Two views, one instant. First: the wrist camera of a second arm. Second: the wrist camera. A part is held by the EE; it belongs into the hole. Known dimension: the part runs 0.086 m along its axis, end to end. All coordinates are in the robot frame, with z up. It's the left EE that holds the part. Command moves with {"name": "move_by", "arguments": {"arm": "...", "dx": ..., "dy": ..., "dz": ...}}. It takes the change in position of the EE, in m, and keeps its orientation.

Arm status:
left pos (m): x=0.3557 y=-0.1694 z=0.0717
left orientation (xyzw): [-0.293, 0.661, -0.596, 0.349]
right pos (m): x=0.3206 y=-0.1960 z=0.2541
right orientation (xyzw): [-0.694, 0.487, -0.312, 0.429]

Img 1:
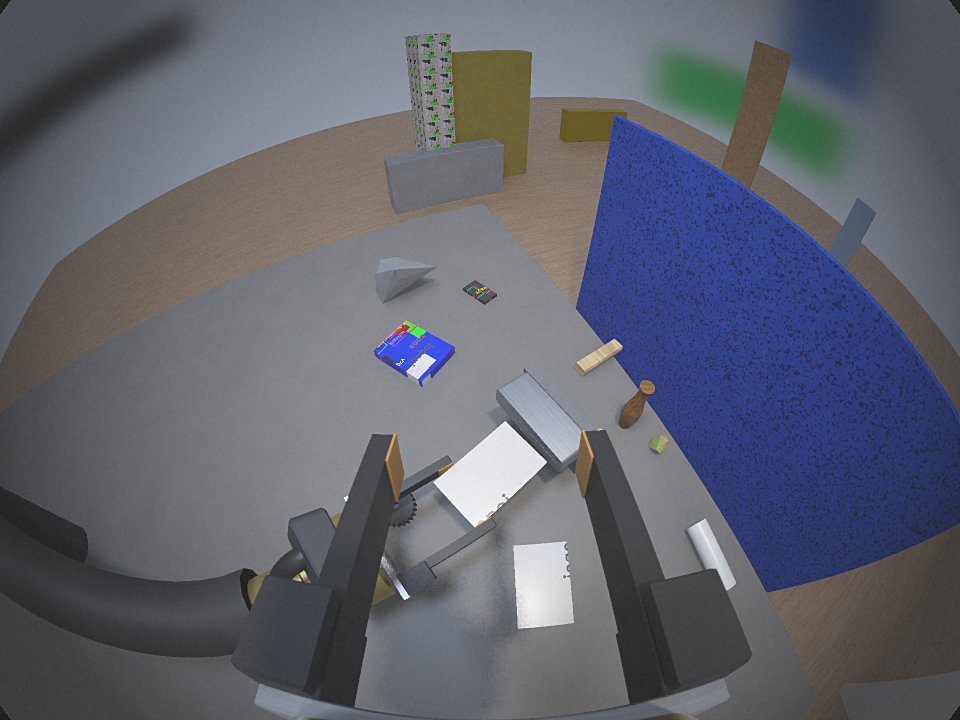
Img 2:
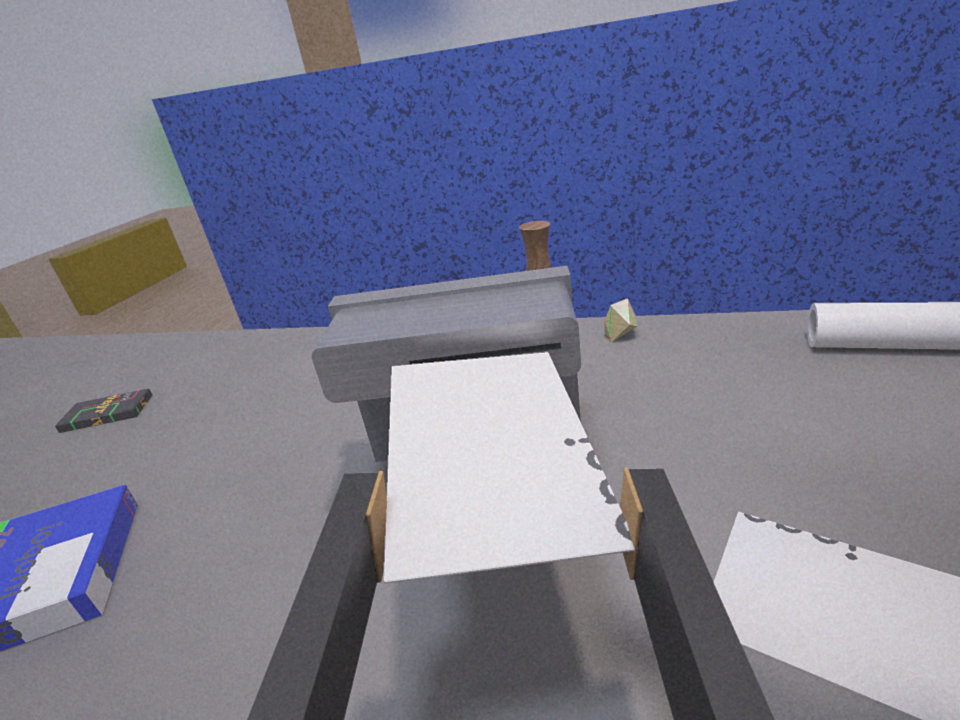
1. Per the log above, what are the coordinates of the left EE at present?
x=0.3557 y=-0.1694 z=0.0717

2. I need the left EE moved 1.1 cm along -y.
{"name": "move_by", "arguments": {"arm": "left", "dx": 0.0000, "dy": -0.0110, "dz": 0.0000}}

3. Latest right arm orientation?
[-0.694, 0.487, -0.312, 0.429]
